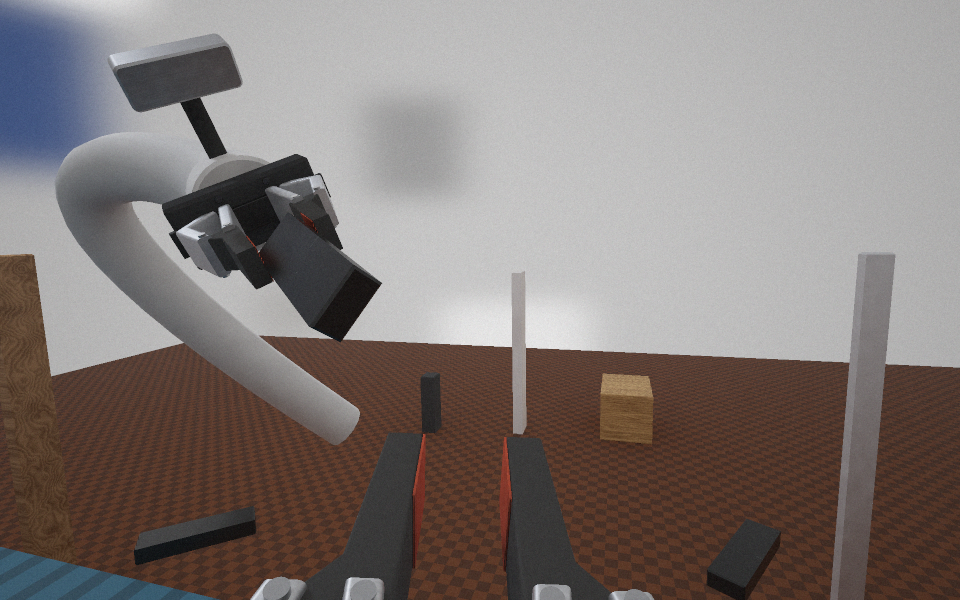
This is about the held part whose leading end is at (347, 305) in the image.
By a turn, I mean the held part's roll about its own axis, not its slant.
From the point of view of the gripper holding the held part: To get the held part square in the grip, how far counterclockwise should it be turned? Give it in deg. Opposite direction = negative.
31.2
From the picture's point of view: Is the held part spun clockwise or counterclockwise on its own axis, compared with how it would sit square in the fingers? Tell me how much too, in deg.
Counterclockwise, 31.2 degrees
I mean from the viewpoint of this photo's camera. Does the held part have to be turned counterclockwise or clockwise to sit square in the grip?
Clockwise
